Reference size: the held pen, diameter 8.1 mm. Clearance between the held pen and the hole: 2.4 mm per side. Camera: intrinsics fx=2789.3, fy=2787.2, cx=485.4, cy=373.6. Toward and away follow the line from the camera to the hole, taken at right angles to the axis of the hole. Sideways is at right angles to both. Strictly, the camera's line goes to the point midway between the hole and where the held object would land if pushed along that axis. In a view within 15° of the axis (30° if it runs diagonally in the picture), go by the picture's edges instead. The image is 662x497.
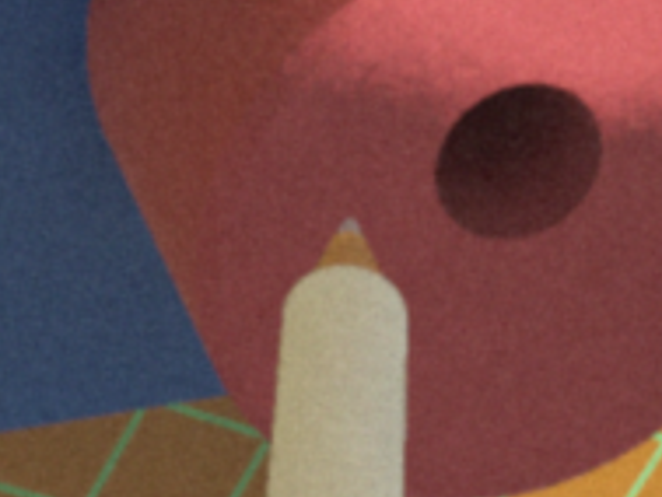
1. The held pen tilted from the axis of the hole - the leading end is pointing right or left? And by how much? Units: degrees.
Right, 15.7°

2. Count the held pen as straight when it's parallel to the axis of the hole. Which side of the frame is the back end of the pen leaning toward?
Left

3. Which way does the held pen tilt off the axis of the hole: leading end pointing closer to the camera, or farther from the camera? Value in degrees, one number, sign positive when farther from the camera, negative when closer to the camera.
9.2

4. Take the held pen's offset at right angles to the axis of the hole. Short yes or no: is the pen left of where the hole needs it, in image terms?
Yes
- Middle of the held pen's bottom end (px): (350, 223)
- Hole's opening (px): (519, 162)
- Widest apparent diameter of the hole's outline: 178 px
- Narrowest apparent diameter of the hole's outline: 145 px
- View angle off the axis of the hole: 34.9°
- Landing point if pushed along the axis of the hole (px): (339, 205)
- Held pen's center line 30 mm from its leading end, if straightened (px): (488, 458)
